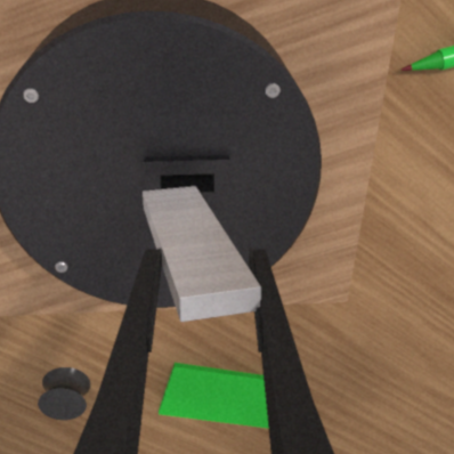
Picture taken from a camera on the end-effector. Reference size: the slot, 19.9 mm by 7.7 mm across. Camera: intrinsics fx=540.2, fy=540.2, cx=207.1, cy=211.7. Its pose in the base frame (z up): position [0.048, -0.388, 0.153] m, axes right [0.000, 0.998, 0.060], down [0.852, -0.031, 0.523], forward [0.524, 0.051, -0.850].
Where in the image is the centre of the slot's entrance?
[187, 183]
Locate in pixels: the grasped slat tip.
[169, 197]
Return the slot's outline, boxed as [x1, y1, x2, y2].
[159, 173, 214, 193]
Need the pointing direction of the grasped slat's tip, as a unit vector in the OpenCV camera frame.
[-0.22, -0.35, 0.91]
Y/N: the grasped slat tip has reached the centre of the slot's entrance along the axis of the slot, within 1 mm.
No
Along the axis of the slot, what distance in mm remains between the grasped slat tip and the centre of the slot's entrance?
14.1 mm
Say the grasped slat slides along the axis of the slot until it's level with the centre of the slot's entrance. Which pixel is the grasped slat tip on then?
[169, 177]
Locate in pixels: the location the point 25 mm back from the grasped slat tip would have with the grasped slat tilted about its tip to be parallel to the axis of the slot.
[169, 238]
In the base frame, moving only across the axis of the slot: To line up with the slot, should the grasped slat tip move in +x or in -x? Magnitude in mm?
2.6 mm +x
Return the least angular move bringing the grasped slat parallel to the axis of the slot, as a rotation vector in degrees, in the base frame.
[9, 10, 0]
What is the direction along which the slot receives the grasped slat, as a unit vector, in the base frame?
[0.00, 0.00, -1.00]
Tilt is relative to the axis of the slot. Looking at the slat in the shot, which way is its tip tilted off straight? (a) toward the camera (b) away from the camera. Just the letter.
b
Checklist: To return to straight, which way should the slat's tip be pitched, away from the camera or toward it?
The tip should be pitched 10° toward the camera.
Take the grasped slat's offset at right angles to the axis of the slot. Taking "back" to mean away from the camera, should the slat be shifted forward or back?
back
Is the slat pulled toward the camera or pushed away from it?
pulled
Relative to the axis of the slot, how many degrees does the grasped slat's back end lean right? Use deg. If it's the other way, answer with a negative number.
+9
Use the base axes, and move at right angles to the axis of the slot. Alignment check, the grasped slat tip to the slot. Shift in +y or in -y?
+y
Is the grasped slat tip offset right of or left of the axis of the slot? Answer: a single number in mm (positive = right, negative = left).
-6.5
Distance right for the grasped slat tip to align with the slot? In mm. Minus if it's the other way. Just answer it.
+6.5
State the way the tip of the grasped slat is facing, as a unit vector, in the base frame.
[0.18, -0.16, -0.97]
